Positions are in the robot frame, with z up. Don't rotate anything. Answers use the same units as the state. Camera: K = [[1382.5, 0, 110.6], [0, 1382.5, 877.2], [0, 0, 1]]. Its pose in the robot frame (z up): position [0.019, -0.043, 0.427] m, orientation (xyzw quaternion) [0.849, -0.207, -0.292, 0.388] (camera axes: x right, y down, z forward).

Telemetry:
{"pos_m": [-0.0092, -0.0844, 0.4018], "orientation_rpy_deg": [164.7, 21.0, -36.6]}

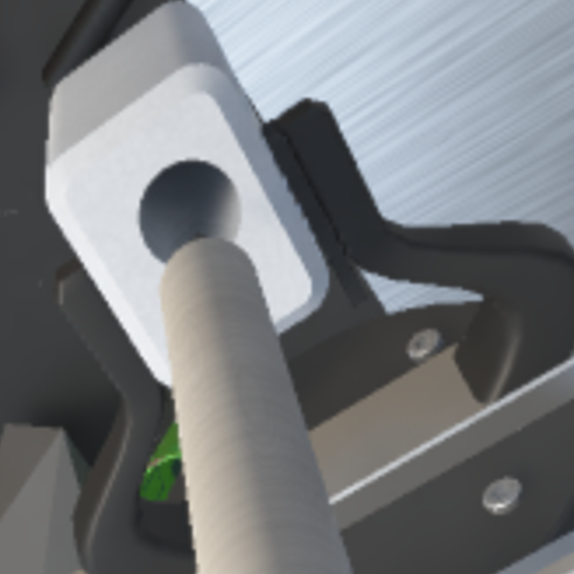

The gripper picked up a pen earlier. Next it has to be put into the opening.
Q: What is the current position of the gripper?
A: [-0.0092, -0.0844, 0.4018]
